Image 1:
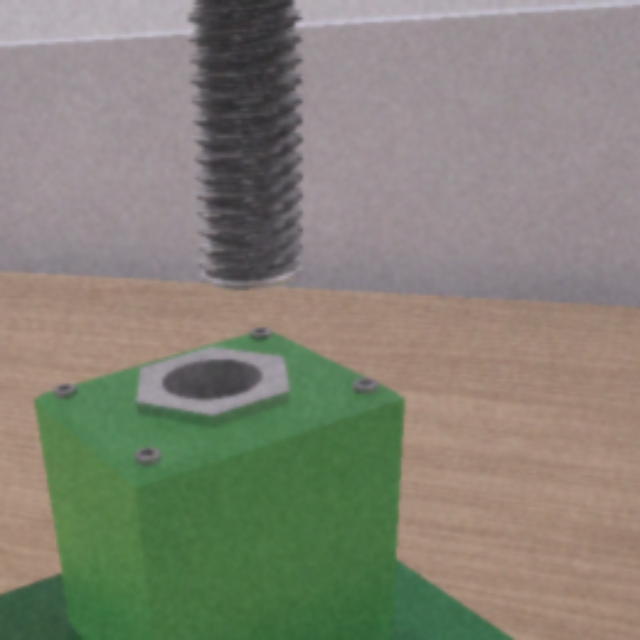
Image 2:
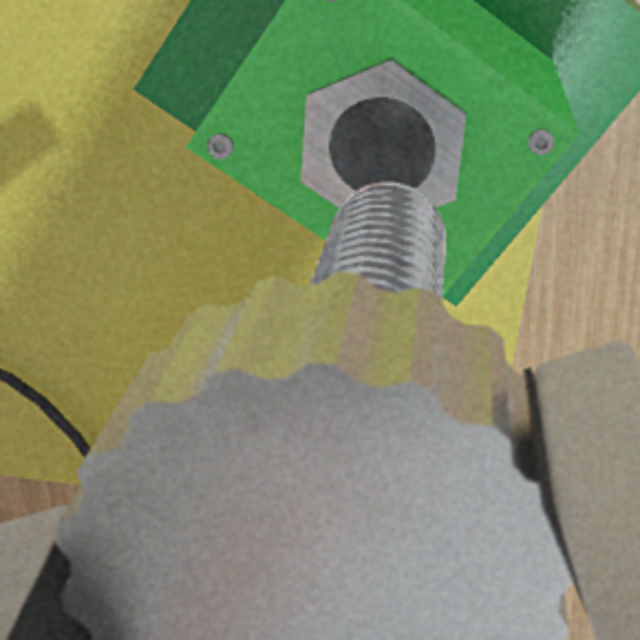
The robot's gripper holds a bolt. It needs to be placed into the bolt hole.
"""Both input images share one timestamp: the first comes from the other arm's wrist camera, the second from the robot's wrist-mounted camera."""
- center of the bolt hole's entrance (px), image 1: (211, 378)
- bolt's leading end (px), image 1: (251, 274)
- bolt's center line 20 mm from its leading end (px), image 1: (248, 164)
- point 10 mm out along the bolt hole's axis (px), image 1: (209, 331)
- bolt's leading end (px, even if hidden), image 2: (389, 232)
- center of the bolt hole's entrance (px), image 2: (382, 149)
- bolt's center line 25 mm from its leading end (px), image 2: (375, 302)
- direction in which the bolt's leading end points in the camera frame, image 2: [0.01, -0.35, 0.94]
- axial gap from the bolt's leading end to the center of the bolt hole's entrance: 21 mm
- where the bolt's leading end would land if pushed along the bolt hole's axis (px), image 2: (398, 188)
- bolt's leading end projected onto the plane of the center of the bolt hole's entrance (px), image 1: (254, 376)
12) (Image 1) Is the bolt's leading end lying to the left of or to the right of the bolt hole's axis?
right
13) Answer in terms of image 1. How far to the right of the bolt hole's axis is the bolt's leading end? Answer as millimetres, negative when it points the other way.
9
